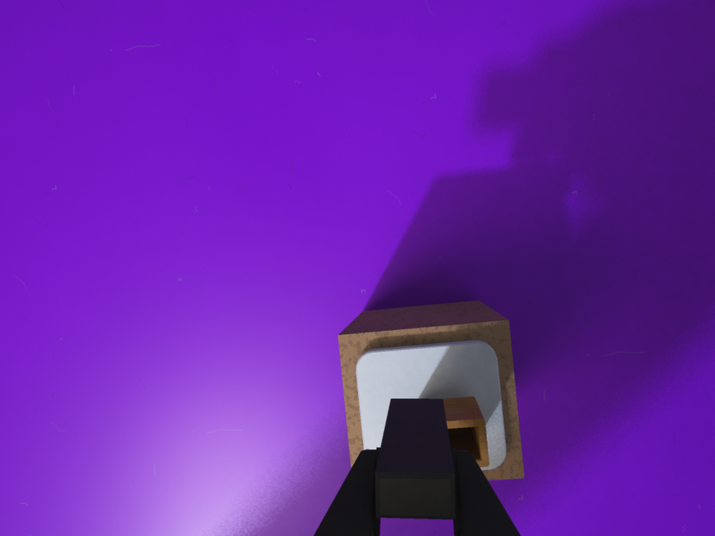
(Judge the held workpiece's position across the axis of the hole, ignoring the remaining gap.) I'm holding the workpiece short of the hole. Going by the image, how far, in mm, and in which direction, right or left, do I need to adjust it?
8 mm, right
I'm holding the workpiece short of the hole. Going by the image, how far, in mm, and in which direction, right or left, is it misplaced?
8 mm, left
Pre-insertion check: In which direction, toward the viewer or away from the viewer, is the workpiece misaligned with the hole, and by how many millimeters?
Toward the viewer, 10 mm
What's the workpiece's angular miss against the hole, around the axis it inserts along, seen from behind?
5 degrees clockwise
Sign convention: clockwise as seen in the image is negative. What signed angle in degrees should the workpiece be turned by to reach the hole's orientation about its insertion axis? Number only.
5
